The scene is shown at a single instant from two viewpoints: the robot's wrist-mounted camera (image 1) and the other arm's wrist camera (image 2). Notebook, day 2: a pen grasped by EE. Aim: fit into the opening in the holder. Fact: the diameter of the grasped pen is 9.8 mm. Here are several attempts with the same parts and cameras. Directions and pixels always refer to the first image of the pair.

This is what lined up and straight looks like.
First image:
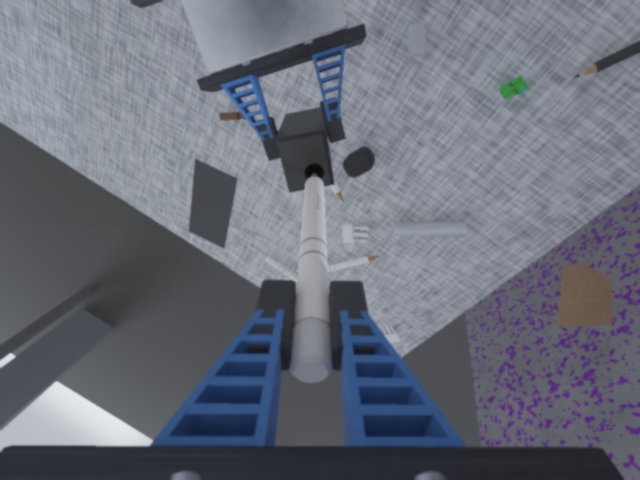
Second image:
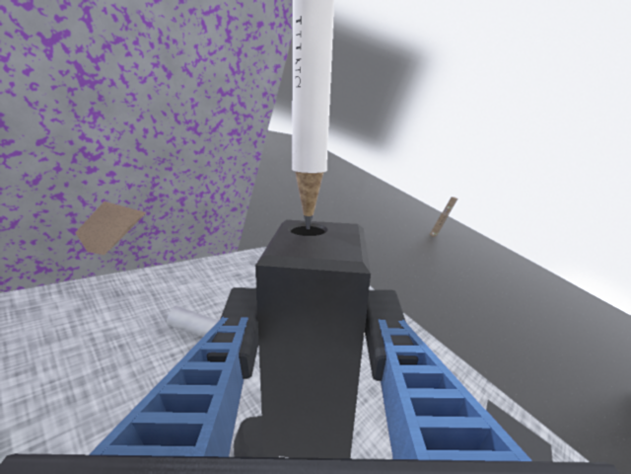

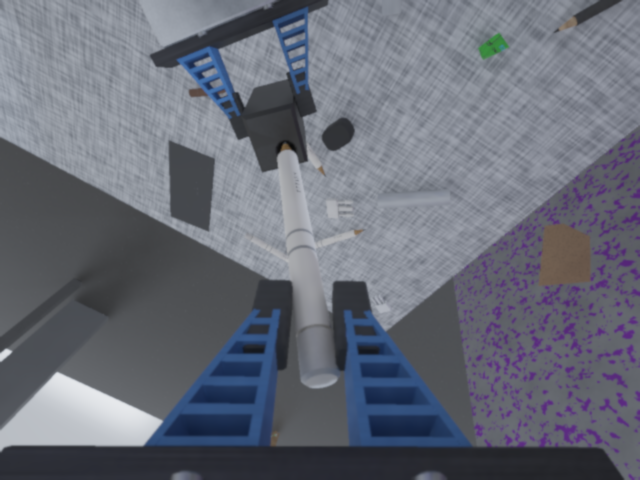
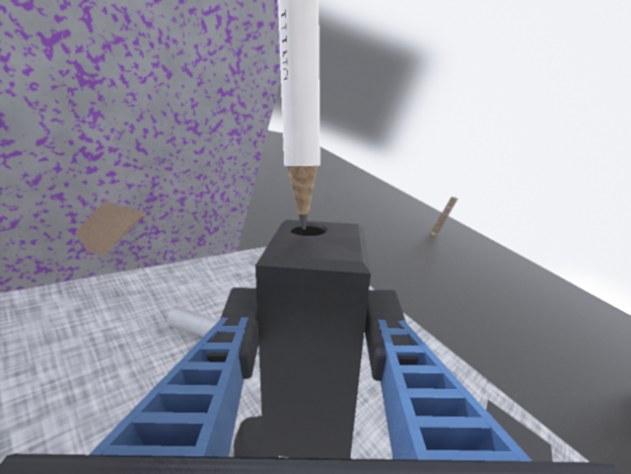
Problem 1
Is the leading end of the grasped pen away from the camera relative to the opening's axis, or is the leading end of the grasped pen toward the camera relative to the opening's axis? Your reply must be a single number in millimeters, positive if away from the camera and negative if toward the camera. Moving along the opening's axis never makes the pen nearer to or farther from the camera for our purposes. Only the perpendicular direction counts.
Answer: -5.1
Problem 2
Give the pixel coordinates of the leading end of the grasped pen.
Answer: (284, 142)
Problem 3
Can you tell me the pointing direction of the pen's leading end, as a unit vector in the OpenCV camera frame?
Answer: [-0.15, -0.68, 0.72]
